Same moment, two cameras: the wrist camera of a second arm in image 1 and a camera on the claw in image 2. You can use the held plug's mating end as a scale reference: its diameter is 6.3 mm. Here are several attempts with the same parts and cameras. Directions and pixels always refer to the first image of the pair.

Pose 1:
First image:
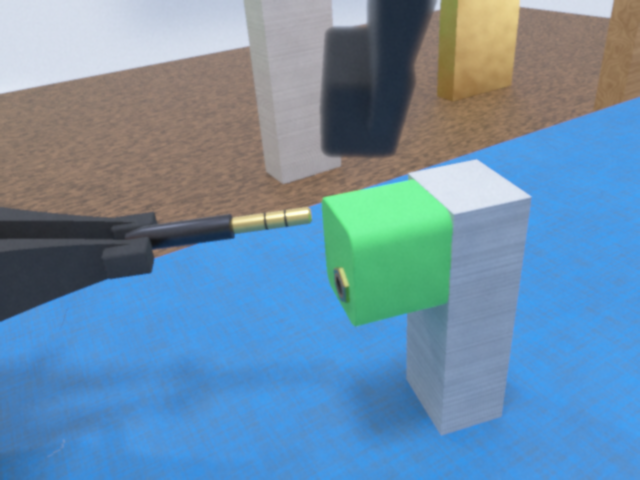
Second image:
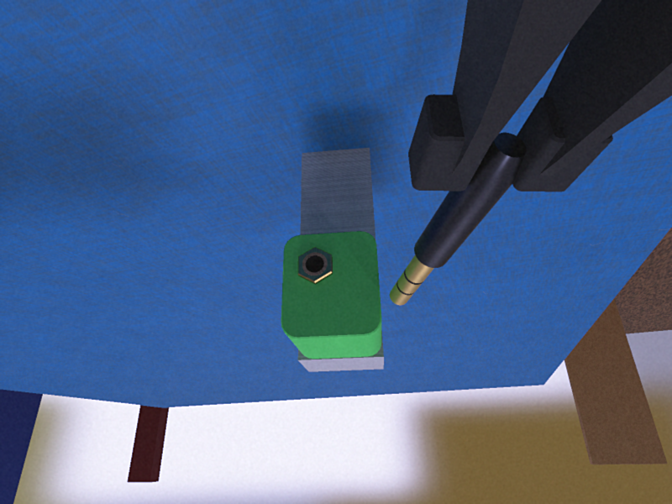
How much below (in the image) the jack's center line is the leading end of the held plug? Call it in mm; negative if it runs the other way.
-26.7

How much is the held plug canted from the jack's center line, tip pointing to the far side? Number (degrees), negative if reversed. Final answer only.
-15

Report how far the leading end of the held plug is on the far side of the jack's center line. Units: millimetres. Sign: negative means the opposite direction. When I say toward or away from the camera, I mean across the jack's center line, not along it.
15.6

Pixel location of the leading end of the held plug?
[311, 215]

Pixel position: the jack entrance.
[339, 285]

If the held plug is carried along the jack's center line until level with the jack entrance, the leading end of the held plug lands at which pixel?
[313, 214]

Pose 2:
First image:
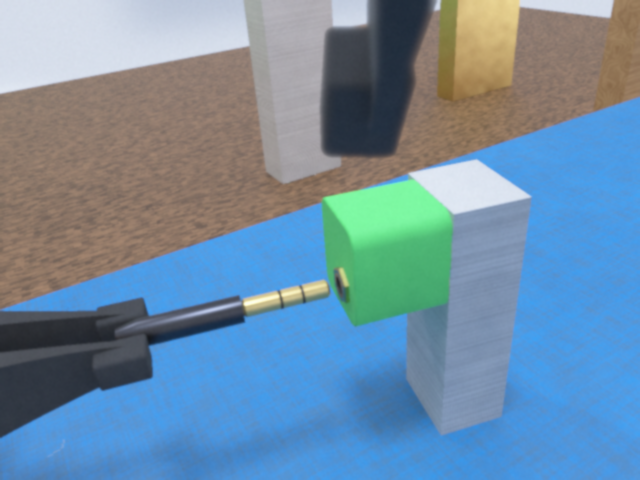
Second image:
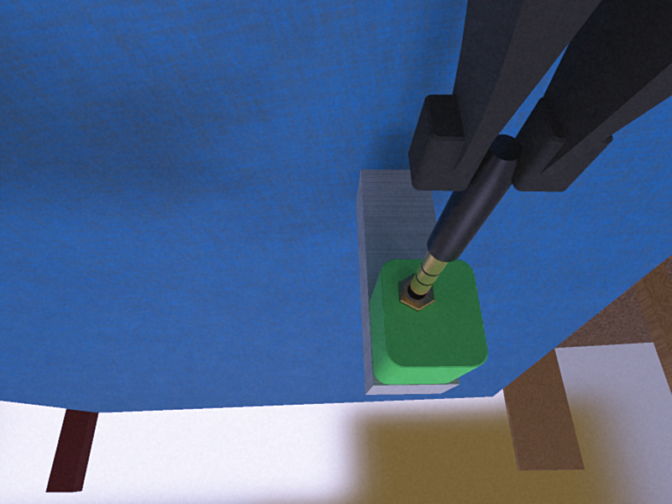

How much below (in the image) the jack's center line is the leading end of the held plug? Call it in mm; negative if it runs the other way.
0.0

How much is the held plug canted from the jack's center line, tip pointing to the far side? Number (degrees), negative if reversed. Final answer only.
0

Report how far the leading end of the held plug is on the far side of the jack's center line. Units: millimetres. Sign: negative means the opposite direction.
0.0

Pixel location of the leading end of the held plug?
[328, 288]

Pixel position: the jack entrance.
[339, 285]

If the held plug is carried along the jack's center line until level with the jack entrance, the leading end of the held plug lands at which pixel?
[339, 285]

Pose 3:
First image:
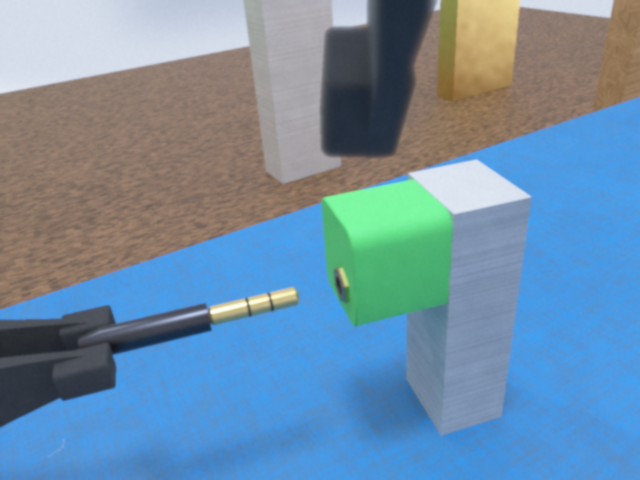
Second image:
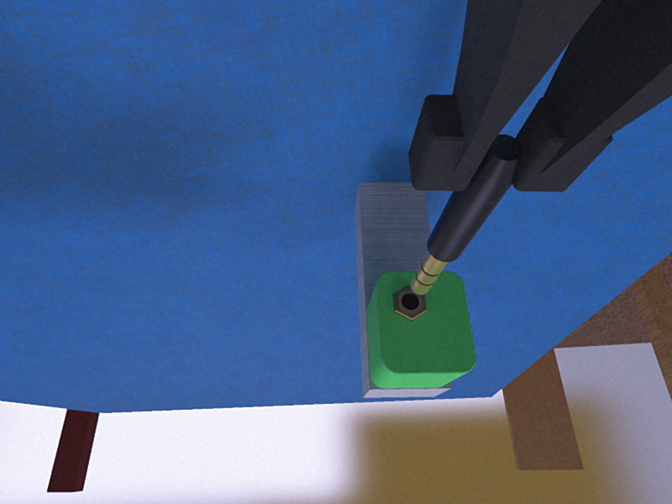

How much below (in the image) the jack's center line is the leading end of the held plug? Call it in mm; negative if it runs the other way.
0.0

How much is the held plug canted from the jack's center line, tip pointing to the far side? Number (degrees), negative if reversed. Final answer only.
0

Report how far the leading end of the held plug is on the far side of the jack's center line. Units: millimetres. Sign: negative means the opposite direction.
0.0

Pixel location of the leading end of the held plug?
[297, 295]

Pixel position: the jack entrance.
[339, 285]

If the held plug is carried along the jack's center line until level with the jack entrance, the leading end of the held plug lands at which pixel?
[339, 285]

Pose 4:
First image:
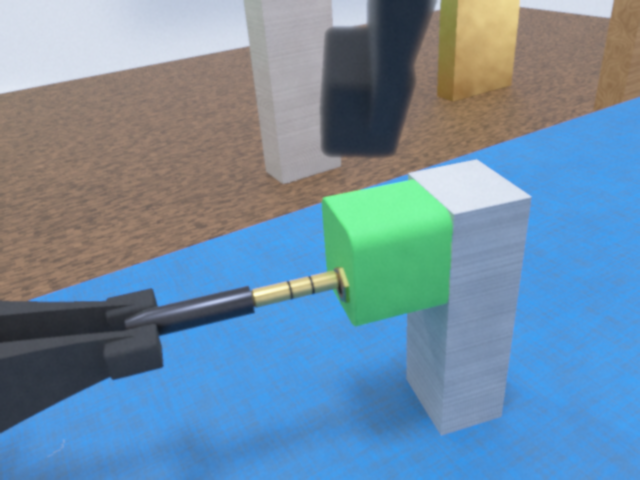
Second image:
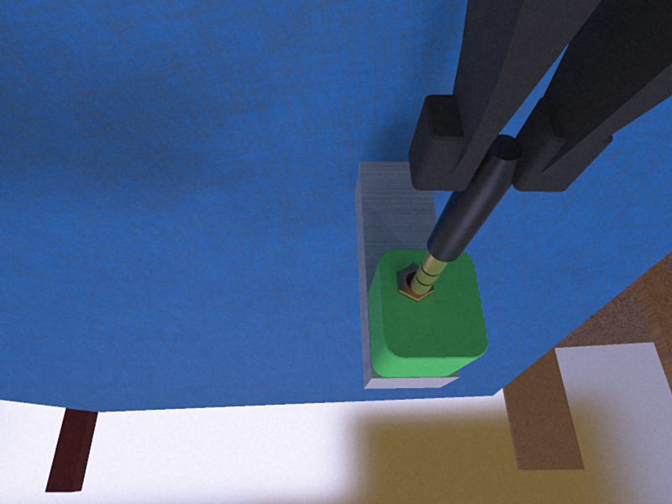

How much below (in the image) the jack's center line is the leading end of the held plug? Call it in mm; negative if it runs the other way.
-2.3

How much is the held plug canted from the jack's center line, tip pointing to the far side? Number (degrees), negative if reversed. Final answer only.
0

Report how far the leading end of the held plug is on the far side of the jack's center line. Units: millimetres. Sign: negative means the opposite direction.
-0.5

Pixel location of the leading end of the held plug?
[337, 279]

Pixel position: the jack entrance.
[339, 285]

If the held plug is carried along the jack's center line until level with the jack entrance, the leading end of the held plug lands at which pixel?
[337, 279]
